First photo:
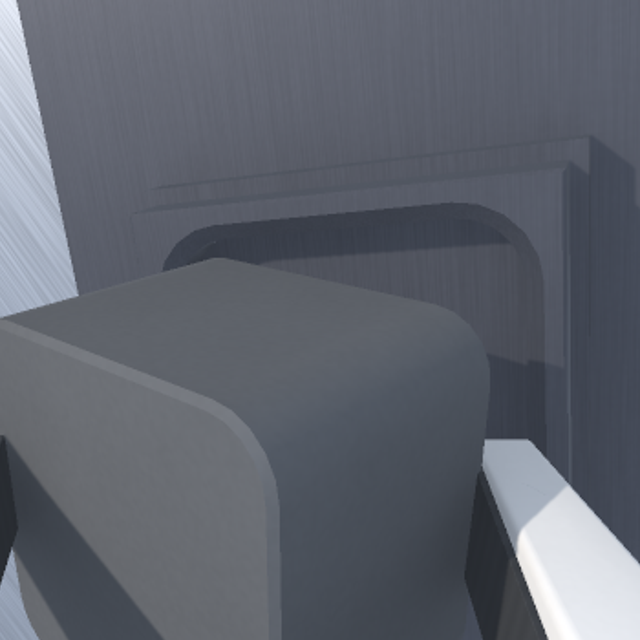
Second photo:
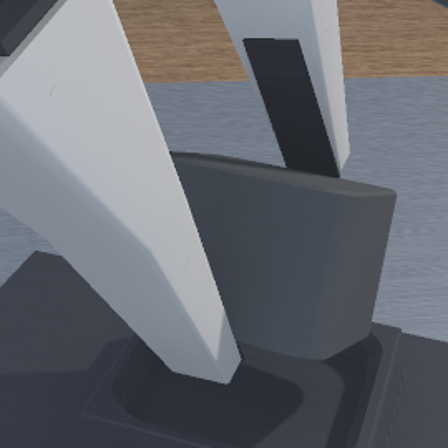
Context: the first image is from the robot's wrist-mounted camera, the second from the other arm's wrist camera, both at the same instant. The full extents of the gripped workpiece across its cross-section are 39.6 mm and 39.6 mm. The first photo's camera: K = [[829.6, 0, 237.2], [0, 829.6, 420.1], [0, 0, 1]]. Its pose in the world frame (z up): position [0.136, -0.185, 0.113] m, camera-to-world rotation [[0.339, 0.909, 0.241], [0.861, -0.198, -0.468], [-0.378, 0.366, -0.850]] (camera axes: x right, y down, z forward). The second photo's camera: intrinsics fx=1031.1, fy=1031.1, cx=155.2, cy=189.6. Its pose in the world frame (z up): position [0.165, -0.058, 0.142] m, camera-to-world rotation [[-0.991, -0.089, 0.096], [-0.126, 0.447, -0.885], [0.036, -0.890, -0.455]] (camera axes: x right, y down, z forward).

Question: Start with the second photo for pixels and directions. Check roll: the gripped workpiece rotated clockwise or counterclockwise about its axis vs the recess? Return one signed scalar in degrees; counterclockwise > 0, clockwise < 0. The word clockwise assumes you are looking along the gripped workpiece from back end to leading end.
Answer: -8.2

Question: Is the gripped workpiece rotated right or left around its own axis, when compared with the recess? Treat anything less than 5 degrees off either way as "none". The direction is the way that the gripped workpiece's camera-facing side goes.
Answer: Left

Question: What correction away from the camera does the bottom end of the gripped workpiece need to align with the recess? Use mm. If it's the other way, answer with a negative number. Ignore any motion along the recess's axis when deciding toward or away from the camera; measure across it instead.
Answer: -0.5

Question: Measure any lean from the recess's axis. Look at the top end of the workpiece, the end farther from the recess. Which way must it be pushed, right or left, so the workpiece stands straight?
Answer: Left

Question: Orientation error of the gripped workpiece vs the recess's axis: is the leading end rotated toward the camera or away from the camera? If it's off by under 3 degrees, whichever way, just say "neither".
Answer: Toward

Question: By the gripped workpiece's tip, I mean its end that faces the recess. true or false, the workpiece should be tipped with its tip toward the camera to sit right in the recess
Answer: false

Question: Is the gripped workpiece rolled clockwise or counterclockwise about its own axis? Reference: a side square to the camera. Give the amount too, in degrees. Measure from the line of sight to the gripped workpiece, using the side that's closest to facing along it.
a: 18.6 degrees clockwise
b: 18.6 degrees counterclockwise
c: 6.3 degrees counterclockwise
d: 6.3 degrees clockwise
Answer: a

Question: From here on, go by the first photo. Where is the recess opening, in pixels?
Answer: [345, 406]

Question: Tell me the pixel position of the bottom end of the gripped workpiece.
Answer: [321, 450]

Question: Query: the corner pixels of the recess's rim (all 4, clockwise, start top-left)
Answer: [164, 246], [522, 215], [530, 569], [215, 545]

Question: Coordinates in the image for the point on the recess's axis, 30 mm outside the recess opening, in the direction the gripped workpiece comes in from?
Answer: [256, 522]

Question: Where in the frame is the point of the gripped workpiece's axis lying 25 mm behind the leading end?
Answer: [148, 544]

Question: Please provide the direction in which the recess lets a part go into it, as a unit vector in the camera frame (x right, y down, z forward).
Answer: [0.38, -0.37, 0.85]

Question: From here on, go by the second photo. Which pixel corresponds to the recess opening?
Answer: [251, 367]

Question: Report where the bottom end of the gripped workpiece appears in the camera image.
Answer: [247, 322]

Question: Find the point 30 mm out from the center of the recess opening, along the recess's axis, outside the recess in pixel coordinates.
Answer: [264, 231]

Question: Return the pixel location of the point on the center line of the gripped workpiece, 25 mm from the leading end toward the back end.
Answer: [272, 192]

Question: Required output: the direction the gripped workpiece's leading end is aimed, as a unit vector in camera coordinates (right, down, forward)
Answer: [-0.18, 0.98, 0.09]

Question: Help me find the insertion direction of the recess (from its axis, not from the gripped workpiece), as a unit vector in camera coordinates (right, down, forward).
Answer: [-0.04, 0.89, 0.45]

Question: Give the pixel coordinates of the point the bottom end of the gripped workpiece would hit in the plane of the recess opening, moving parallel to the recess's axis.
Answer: [243, 364]

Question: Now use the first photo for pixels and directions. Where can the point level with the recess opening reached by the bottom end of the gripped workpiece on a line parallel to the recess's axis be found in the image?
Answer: [345, 418]
